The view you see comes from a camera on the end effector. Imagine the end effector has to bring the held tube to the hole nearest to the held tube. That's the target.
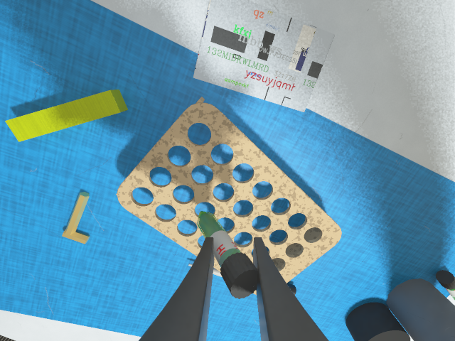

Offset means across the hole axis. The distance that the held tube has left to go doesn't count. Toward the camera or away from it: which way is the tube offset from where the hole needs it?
Toward

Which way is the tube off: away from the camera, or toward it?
toward

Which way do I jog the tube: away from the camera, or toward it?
away

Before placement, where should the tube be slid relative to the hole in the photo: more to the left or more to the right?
It should be slid more to the right.

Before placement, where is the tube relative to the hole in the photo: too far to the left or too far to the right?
It's too far to the left.

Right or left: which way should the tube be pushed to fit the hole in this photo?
It should be pushed to the right.

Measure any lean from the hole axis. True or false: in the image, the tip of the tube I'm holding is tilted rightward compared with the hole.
False

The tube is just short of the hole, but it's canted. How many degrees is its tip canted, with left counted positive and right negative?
+20°

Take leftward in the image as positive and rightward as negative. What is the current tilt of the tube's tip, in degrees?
20°

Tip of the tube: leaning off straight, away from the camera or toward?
Away

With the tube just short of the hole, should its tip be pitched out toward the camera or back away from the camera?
Out toward the camera
